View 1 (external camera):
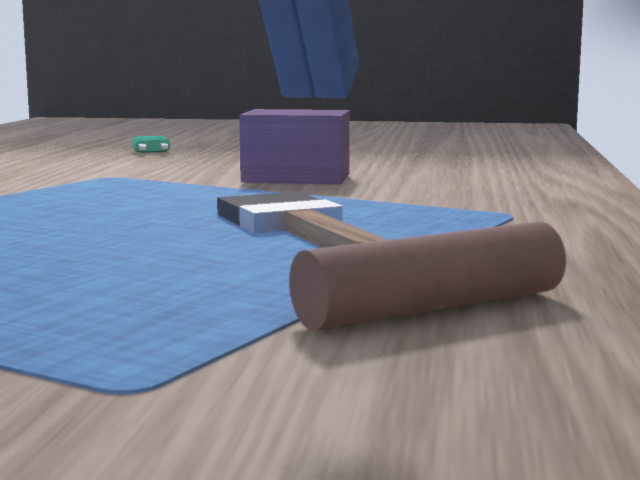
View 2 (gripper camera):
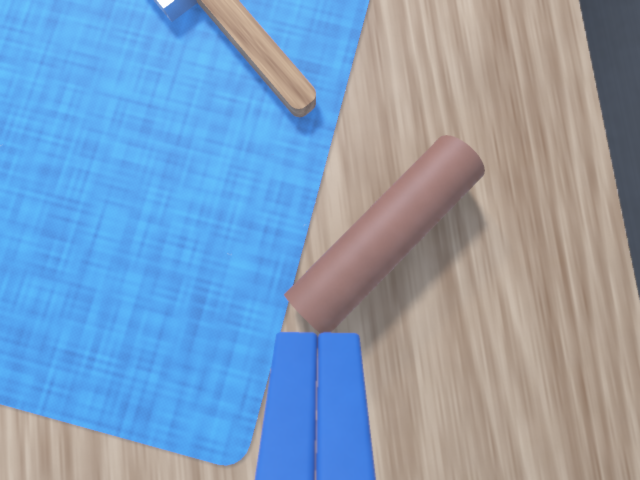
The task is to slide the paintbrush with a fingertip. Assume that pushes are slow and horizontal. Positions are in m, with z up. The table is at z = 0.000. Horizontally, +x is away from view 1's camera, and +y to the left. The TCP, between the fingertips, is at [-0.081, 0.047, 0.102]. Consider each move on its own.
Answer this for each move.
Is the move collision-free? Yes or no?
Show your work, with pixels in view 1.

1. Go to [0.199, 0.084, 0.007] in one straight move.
Path of the gripper's tip: [321, 81] to [267, 202]
Height above the table: 0.102 m to 0.007 m
After 0.262 m, a finger hits the paintbrush at [270, 204].
Answer: No

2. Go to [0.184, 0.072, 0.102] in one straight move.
Path of the gripper's tip: [321, 81] to [282, 62]
Height above the table: 0.102 m to 0.102 m
Nothing is in the way.
Answer: Yes

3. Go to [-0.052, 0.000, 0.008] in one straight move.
Path of the gripper's tip: [321, 81] to [430, 295]
Height above the table: 0.102 m to 0.008 m
After 0.074 m, a finger hits the rod at [368, 248].
Answer: No

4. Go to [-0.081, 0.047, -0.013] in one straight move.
Path of the gripper's tip: [321, 81] to [321, 364]
Height above the table: 0.102 m to -0.013 m
After 0.070 m, a finger hits the rod at [316, 258].
Answer: No
